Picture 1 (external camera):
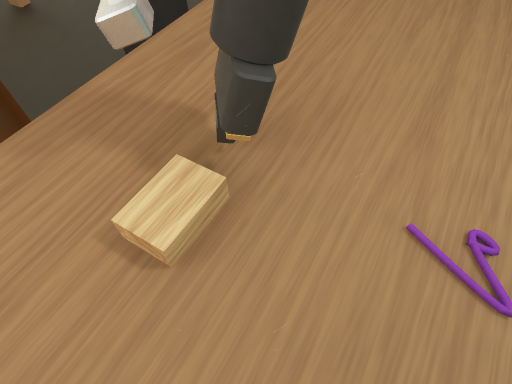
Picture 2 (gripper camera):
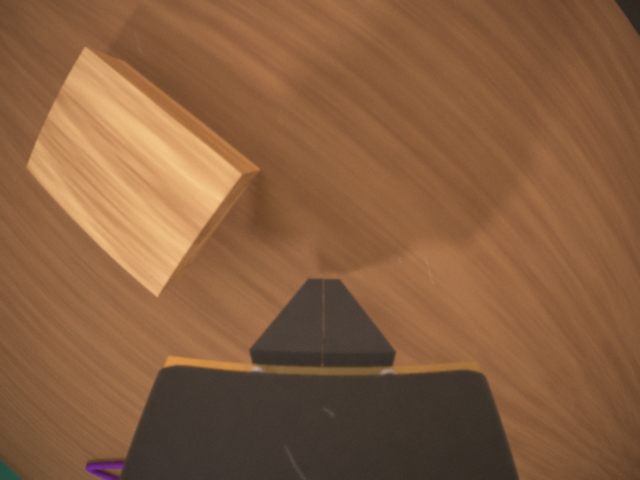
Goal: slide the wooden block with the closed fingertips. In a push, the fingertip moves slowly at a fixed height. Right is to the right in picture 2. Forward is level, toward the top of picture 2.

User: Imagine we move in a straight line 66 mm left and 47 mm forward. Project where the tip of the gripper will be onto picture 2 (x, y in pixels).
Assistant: [154, 177]

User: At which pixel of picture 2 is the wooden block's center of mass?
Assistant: [131, 165]

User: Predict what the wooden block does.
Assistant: It slides along with almost no turn.

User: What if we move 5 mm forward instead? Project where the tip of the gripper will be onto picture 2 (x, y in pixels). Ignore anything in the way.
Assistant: [323, 282]

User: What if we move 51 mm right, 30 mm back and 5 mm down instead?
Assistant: [435, 347]
